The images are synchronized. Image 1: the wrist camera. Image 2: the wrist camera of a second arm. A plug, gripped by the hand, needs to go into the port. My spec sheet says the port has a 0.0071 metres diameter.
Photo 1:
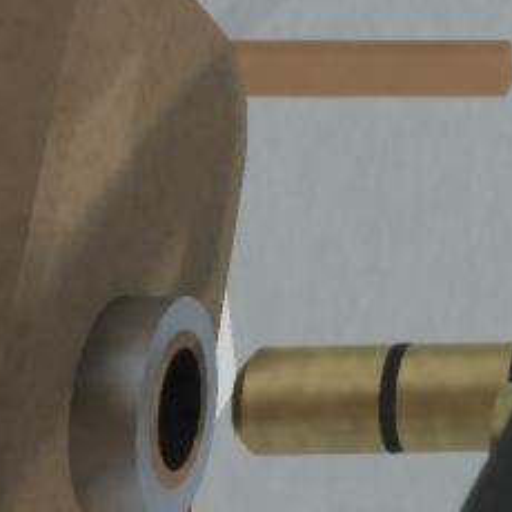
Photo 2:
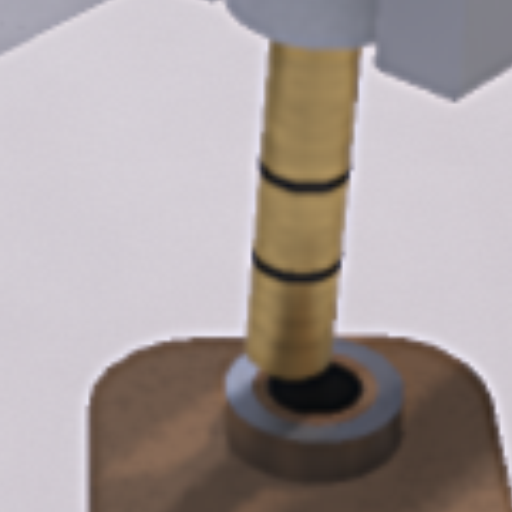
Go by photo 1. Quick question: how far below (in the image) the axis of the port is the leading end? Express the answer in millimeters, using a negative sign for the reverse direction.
-0.4

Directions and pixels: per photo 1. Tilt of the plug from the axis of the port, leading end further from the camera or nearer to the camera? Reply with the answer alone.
Further

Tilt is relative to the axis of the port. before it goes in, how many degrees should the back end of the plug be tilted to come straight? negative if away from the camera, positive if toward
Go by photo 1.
-2°

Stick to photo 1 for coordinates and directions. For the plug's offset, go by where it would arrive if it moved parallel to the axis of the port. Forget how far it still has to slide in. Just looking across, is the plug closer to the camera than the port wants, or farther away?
farther away

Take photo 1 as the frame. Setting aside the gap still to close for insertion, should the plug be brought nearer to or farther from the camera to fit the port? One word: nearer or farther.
nearer

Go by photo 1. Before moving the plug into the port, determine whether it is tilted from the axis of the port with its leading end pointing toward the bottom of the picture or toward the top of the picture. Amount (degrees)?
Down, 1°
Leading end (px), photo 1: x=244, y=400
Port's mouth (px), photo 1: x=179, y=408
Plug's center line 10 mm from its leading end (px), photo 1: x=411, y=397
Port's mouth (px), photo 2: x=314, y=387
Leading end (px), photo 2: x=287, y=361
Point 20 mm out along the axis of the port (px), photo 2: x=325, y=155
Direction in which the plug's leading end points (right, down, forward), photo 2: [-0.05, 0.83, 0.56]
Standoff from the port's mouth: 3.0 mm
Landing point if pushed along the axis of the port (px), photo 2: x=286, y=395
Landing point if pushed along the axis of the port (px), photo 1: x=193, y=401

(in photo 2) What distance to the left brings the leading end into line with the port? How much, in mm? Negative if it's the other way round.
-2.1

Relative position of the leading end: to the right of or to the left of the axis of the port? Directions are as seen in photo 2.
Left
